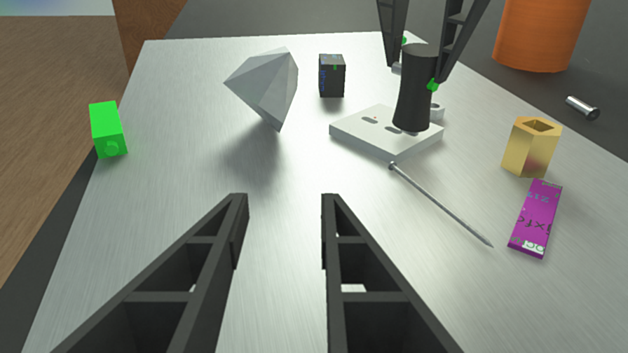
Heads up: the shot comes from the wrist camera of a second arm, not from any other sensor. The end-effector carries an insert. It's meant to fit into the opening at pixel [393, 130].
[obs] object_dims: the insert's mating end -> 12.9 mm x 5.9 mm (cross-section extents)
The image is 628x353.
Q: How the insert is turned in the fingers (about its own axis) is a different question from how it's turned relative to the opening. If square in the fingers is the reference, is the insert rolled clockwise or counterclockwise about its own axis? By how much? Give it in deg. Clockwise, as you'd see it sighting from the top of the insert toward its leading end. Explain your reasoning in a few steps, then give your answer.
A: Across its leading end, its midline runs from (401, 129) to (417, 135)
Square in the fingers, that would run from (401, 129) to (416, 135)
So it's rolled about 2° counterclockwise
Answer: Counterclockwise, 2°
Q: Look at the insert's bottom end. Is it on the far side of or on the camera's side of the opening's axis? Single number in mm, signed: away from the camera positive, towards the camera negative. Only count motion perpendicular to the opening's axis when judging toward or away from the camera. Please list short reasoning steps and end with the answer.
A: Leading end at (409, 132), opening at (393, 130)
Gap along the axis ≈ 2.4 mm
Pushed straight in, it lands at (408, 135)
Its miss has a component of 3.5 px towards the camera
Scale that way ≈ 0.68 px/mm
Offset = 3.5 / 0.68 = 5.1 mm
Answer: -5.1
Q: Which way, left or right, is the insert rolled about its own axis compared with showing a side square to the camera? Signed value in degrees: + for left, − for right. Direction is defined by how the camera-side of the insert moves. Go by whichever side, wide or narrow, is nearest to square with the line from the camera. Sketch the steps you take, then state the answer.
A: Across its leading end, its midline runs from (401, 129) to (417, 135)
Square to the camera, that would run from (399, 131) to (418, 133)
So it's rolled about 30° left
Answer: 30
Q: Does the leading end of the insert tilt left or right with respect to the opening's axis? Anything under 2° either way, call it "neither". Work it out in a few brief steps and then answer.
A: Leading end at (409, 132)
50 mm back along its center line: (421, 56)
If it were straight, that would be at (421, 55)
The difference has a component of 0.5 px left
At about 1.77 px/mm, that's 0.5 / 1.77 = 0.3 mm
Its top leans asin(0.3 / 50) = 0° that way
Answer: neither
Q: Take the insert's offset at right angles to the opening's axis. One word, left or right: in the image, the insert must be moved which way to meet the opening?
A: left
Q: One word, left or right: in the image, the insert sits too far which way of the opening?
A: right
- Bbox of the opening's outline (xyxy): [384, 126, 402, 134]
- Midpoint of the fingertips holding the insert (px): (415, 73)
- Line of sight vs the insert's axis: 61°
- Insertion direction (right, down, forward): [-0.02, 0.84, 0.55]
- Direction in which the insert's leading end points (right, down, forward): [0.00, 0.81, 0.59]
